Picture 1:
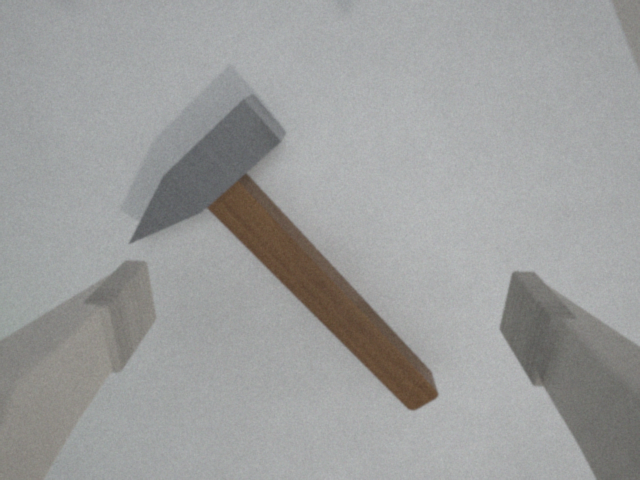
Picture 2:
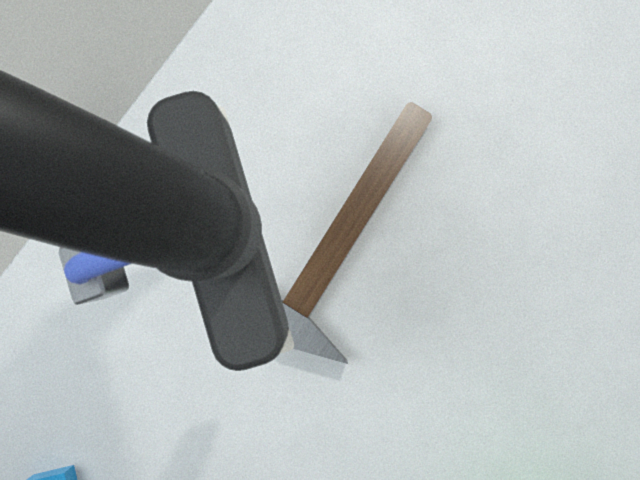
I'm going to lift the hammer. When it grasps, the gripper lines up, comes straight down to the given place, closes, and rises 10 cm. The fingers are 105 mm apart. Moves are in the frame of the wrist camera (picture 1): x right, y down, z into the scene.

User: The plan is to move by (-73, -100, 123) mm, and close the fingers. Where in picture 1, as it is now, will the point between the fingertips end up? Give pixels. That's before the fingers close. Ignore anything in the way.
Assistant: (199, 98)

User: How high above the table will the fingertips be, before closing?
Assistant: 8 mm

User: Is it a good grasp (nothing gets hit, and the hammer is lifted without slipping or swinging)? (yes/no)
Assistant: no

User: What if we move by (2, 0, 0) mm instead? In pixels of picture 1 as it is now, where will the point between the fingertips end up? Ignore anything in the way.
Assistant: (334, 296)

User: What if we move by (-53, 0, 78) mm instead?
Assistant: (214, 274)
